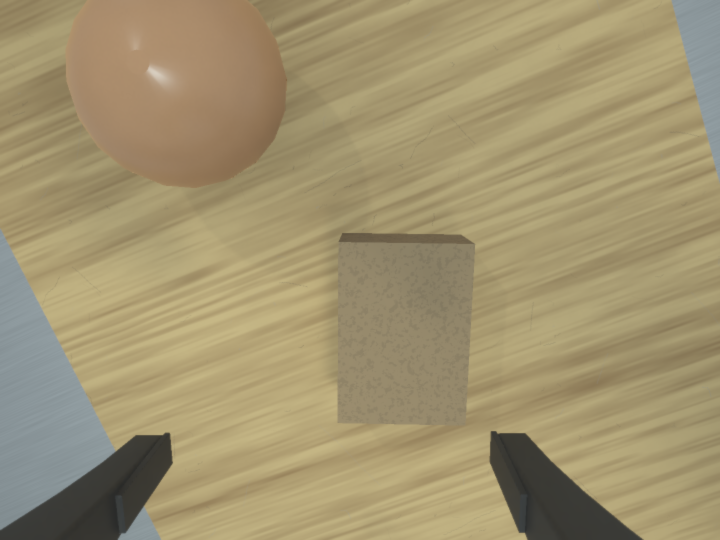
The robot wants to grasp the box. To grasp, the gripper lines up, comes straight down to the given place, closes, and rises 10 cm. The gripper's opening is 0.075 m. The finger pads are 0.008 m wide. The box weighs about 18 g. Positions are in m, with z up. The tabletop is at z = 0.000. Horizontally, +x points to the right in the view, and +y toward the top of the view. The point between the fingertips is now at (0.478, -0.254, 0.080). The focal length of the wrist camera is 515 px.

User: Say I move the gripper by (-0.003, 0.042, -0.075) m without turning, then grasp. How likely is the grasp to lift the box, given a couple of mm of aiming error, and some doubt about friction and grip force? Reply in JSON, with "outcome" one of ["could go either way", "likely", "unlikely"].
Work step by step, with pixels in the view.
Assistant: Open fingertips: (233, 233) and (439, 230)
Their height above the table: 0.005 m
Way in: a finger hits the box at (452, 243).
Answer: {"outcome": "unlikely"}
